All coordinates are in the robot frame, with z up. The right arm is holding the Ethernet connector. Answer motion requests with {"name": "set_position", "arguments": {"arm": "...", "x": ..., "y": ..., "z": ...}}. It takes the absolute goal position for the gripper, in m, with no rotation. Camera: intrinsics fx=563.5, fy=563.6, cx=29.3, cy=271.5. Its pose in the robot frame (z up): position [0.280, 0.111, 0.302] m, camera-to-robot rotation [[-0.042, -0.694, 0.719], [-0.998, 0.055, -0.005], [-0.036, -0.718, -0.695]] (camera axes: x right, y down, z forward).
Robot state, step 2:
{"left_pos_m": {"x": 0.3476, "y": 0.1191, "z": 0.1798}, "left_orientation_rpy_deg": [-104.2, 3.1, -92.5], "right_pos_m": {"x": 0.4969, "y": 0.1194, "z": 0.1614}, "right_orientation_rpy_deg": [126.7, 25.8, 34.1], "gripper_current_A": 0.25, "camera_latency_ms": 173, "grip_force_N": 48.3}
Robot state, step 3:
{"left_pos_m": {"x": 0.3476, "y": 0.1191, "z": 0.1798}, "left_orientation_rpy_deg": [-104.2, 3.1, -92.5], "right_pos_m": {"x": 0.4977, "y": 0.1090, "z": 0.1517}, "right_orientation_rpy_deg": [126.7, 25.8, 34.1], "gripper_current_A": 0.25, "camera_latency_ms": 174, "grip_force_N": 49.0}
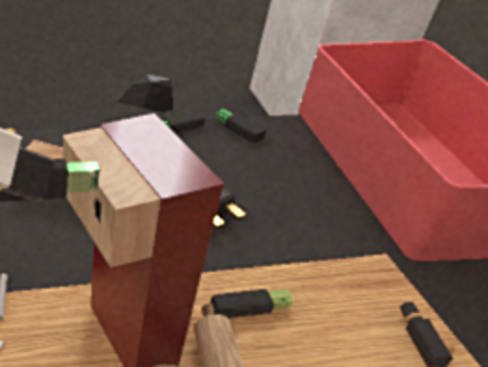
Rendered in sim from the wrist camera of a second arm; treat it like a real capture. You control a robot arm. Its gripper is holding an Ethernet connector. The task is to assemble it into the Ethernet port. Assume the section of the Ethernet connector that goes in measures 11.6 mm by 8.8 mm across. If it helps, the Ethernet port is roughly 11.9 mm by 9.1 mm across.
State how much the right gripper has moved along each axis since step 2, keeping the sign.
{"x": 0.0008, "y": -0.0104, "z": -0.0097}
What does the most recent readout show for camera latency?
174 ms
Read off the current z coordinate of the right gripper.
0.1517
